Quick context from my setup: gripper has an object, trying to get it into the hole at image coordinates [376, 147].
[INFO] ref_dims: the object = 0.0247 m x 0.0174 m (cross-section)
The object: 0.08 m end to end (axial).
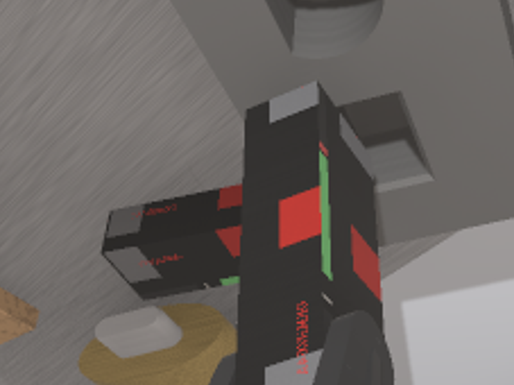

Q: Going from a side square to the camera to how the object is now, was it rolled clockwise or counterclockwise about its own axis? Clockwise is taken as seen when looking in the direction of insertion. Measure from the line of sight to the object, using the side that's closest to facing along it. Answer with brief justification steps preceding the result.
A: Across its leading end, its midline runs from [280, 143] to [341, 119]
Square to the camera, that would run from [275, 130] to [346, 133]
So it's rolled about 30° counterclockwise
Final answer: Counterclockwise
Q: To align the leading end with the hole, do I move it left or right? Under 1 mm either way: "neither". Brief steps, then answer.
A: Leading end at [311, 131], hole at [376, 147]
Gap along the axis ≈ 2.4 mm
Pushed straight in, it lands at [311, 124]
Its miss has a component of 65.5 px left
Scale that way ≈ 4.42 px/mm
Offset = 65.5 / 4.42 = 14.8 mm
Final answer: Right
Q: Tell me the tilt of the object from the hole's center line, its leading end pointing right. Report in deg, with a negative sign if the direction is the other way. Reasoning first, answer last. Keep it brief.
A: Leading end at [311, 131]
50 mm back along its center line: [314, 313]
If it were straight, that would be at [302, 311]
The difference has a component of 11.9 px right
At about 5.32 px/mm, that's 11.9 / 5.32 = 2.2 mm
Its rear end leans asin(2.2 / 50) = 3° that way, so its leading end points left
Final answer: -3
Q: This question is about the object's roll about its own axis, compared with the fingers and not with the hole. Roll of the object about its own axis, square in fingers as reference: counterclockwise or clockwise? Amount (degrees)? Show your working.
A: Across its leading end, its midline runs from [280, 143] to [341, 119]
Square in the fingers, that would run from [280, 143] to [342, 119]
So it's rolled about 1° counterclockwise
Final answer: Counterclockwise, 1 degree
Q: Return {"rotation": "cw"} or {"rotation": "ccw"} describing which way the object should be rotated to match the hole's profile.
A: {"rotation": "cw"}
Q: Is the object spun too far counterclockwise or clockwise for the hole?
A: Counterclockwise
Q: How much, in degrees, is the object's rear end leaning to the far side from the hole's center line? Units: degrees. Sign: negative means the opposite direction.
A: 1
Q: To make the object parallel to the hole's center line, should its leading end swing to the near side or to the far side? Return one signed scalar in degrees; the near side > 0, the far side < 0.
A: -1
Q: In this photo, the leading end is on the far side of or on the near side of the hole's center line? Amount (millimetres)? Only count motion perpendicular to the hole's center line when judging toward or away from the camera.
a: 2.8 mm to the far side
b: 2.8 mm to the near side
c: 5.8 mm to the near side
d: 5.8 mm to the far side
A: c
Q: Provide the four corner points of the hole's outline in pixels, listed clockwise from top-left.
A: [319, 115], [397, 96], [428, 177], [358, 193]
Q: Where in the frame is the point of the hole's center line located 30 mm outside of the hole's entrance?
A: [378, 245]
